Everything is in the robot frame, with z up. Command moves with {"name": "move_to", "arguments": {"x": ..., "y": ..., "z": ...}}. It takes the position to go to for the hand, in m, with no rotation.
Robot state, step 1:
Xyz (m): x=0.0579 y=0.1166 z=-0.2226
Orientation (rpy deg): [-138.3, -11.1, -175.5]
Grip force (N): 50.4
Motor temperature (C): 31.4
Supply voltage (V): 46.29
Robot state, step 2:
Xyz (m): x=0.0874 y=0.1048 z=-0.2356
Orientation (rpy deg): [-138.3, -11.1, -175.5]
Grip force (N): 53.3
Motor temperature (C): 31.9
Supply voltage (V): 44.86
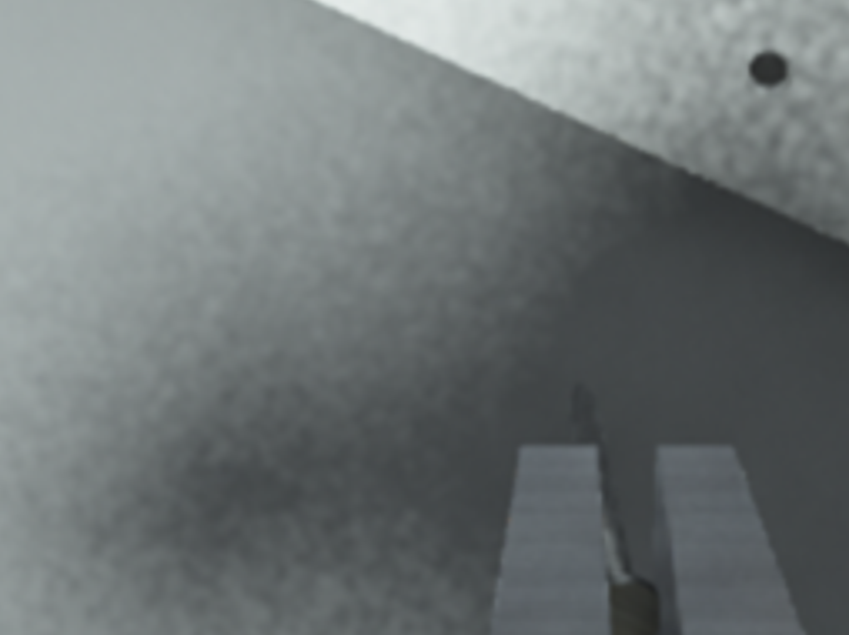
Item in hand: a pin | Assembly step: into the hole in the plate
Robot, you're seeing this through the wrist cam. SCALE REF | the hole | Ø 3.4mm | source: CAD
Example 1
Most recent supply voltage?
44.86 V
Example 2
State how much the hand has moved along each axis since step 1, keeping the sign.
x=0.0295 y=-0.0118 z=-0.0130
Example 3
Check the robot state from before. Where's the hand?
x=0.0874 y=0.1048 z=-0.2356
